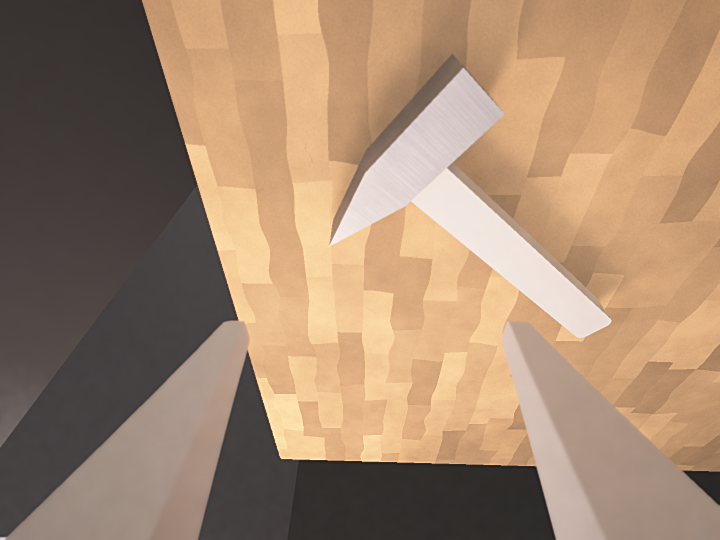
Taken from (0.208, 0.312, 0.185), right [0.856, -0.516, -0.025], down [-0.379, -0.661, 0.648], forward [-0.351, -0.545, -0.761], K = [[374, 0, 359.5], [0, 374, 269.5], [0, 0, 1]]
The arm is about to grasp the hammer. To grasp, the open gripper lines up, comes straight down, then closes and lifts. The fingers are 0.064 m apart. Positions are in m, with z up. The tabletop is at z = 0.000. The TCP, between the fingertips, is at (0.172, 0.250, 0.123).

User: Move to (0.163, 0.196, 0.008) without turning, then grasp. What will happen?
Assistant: A finger hits the hammer on the way in.
